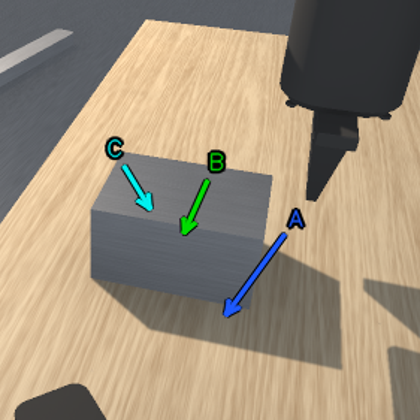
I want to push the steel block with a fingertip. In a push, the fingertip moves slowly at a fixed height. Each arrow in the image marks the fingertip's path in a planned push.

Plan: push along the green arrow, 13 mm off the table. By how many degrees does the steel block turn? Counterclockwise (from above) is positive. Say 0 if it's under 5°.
0
